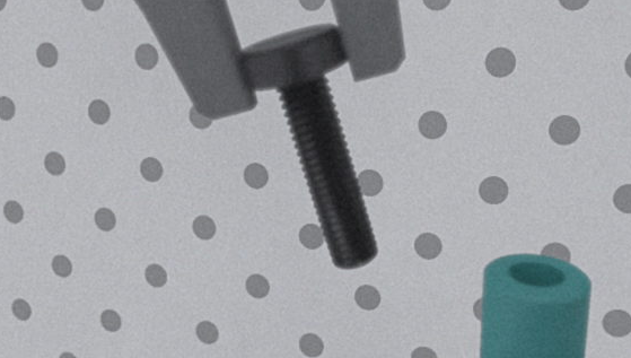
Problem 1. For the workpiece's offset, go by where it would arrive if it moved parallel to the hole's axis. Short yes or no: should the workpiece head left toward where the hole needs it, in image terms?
No
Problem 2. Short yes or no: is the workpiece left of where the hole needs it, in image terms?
Yes
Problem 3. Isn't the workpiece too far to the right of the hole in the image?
No
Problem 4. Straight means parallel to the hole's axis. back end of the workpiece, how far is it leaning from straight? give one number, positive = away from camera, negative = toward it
-8.3°
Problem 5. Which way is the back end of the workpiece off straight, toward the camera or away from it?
Toward the camera, by 8.3°.
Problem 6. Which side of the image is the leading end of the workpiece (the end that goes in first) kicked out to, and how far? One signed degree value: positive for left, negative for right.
-13.3°
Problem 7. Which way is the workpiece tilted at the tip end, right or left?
Right
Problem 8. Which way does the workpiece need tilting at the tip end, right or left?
Left
